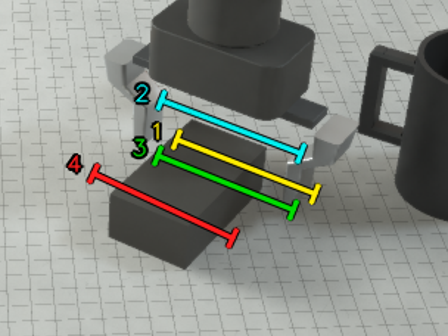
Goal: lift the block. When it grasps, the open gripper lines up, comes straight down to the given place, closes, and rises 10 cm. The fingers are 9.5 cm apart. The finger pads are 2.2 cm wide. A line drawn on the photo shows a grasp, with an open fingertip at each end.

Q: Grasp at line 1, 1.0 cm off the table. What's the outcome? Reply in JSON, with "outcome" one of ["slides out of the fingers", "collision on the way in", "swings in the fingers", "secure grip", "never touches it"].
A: {"outcome": "secure grip"}
